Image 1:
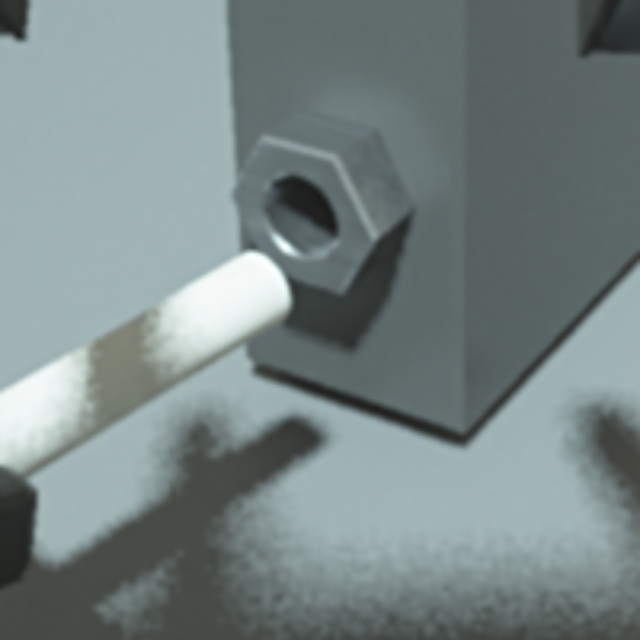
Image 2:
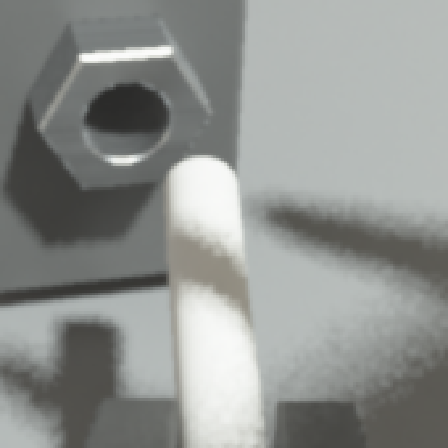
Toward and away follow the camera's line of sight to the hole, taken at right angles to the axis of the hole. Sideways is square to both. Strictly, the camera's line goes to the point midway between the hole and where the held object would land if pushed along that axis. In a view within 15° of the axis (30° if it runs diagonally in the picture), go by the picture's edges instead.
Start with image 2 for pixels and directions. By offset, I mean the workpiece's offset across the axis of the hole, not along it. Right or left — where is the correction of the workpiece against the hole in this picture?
Left

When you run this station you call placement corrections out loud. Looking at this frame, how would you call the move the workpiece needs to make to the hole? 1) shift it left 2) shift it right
1

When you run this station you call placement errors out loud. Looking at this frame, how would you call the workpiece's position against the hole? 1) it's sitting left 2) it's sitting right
2

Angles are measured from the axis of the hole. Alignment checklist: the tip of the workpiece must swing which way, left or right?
left

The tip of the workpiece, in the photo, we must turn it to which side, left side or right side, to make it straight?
left

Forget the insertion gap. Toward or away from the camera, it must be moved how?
Toward the camera

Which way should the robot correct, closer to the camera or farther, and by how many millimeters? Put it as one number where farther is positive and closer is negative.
-1.7 mm

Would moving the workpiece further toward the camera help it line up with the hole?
Yes
